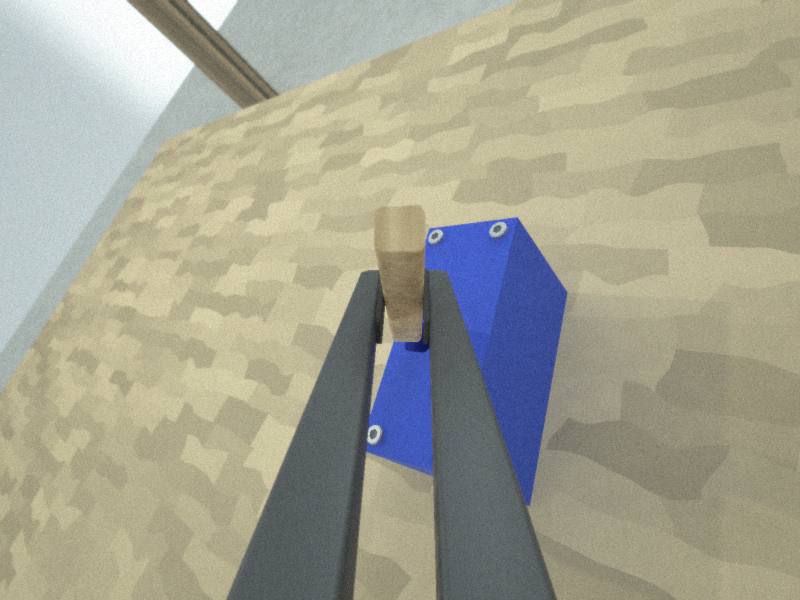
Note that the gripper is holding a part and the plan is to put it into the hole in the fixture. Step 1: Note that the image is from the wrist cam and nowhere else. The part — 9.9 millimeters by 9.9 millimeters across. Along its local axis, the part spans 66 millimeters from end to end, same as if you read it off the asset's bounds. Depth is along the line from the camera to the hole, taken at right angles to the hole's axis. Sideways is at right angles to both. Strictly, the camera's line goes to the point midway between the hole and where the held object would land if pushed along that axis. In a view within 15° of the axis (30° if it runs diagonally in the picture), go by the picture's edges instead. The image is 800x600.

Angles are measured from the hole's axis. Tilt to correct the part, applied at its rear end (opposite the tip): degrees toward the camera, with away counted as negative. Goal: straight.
-33°

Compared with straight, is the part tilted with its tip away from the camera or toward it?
It's tilted with its tip away from the camera.

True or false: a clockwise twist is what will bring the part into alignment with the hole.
True

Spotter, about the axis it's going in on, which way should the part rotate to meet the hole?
Clockwise
